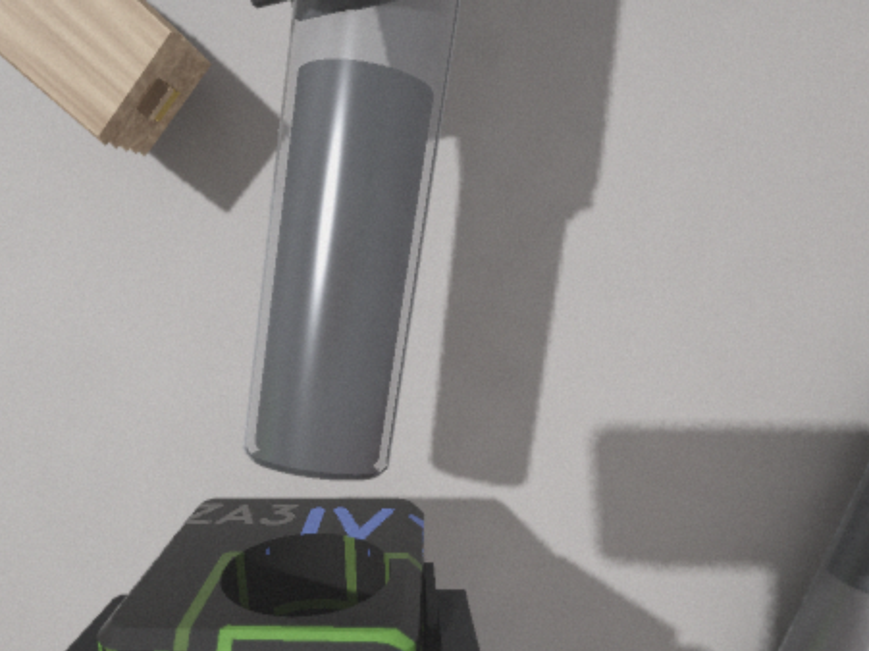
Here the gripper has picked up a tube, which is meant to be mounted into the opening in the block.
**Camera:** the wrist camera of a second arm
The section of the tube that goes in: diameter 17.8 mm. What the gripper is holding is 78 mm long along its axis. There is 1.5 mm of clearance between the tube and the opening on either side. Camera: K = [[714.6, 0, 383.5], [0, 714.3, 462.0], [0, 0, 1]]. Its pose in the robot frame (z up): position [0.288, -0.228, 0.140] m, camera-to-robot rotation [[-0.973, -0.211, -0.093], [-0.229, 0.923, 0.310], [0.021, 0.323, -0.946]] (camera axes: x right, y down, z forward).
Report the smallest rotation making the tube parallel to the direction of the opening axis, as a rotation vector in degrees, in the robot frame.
[-9, -2, 10]
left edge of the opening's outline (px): x=220, y=577

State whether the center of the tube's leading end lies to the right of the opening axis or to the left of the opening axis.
right
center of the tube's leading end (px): x=315, y=463
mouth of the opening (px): x=306, y=570

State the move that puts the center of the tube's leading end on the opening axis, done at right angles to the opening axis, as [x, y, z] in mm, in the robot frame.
[1.4, 0.5, 4.5]

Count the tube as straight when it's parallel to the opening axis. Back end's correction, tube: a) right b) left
b
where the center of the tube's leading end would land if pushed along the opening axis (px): x=321, y=553
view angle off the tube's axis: 78°

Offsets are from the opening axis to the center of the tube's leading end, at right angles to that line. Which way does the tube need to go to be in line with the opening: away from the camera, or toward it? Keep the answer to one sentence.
It needs to go toward the camera.

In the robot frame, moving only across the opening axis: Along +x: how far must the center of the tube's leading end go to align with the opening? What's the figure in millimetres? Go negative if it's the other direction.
1
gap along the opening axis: 12 mm
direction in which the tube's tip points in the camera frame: [-0.15, 0.97, 0.19]
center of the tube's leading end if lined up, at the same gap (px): x=300, y=477

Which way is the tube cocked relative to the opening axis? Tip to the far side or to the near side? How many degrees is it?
8° to the near side
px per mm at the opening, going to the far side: 3.9
